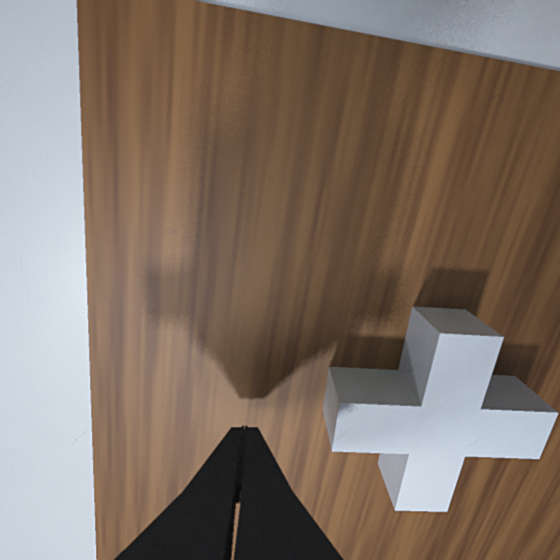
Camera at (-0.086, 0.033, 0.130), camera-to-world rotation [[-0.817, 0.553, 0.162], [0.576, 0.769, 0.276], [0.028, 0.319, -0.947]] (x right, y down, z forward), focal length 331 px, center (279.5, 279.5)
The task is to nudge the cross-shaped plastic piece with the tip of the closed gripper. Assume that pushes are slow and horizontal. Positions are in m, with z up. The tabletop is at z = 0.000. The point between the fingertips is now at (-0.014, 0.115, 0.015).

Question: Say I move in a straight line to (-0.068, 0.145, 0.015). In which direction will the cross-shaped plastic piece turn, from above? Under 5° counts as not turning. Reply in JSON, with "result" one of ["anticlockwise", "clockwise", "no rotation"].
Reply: {"result": "no rotation"}

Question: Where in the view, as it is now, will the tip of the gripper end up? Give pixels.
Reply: (386, 418)
